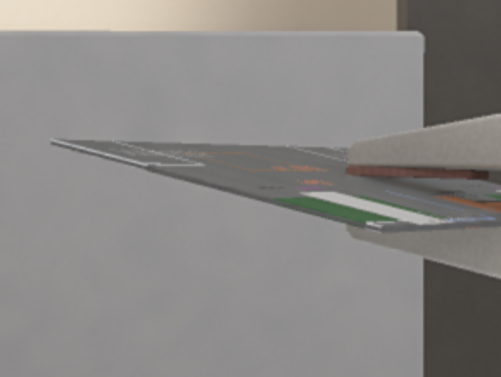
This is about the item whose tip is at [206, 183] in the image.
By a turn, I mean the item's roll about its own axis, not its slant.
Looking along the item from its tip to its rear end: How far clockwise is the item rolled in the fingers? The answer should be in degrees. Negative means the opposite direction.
10.7
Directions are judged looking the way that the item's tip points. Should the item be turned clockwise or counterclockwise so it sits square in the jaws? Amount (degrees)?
clockwise, 10.7°
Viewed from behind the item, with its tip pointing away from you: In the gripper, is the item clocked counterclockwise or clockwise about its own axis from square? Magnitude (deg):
counterclockwise, 10.7°
